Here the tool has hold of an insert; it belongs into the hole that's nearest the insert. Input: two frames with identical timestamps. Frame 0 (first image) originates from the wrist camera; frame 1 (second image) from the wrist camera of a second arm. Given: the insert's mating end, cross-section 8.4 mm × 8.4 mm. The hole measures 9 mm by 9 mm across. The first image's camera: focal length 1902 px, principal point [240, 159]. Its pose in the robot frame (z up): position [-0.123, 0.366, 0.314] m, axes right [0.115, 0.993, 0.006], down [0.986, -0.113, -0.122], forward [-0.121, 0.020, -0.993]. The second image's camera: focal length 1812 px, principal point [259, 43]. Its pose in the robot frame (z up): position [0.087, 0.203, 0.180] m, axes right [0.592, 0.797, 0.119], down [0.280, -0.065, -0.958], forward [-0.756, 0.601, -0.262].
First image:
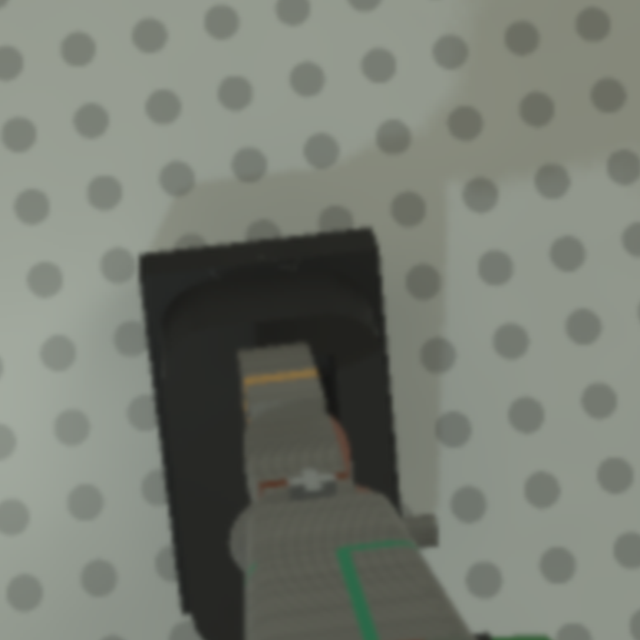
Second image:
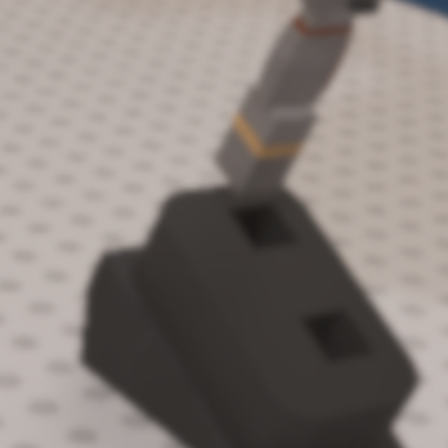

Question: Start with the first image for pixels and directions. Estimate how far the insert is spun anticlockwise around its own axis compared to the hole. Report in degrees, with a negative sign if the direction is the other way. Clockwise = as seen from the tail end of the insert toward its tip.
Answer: -1

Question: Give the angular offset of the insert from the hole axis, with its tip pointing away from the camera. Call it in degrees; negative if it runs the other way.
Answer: 2

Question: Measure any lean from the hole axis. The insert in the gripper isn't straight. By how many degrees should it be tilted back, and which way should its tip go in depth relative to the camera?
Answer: 2°, tip toward the camera
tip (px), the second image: [245, 177]
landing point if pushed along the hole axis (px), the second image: [231, 205]
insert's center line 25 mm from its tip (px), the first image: [298, 468]
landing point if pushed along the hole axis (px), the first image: [271, 356]
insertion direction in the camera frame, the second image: [-0.36, 0.74, 0.56]
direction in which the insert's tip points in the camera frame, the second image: [-0.37, 0.77, 0.52]
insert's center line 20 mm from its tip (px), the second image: [293, 82]
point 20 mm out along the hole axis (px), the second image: [311, 136]
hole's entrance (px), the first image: [301, 391]
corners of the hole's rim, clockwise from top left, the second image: [227, 209], [272, 202], [300, 243], [254, 250]
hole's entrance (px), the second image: [263, 226]
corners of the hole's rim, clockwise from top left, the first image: [262, 362], [334, 354], [340, 420], [269, 428]

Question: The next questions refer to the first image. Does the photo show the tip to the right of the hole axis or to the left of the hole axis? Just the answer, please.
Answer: left

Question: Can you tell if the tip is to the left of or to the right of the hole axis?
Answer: left
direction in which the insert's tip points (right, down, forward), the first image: [-0.08, -0.28, 0.96]

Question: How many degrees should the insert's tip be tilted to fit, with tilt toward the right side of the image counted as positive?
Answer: 2°
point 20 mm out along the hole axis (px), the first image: [316, 466]
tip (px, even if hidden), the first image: [275, 377]

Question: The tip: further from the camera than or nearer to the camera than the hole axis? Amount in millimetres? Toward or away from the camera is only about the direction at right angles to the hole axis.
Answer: nearer, 5.5 mm

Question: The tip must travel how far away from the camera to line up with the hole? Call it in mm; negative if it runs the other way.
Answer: 5.5

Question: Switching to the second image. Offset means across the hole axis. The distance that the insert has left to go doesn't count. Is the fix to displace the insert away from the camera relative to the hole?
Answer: No

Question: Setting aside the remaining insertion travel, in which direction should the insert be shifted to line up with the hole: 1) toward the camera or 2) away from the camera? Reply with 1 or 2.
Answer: 1

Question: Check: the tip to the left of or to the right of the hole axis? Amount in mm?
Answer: left, 6.1 mm
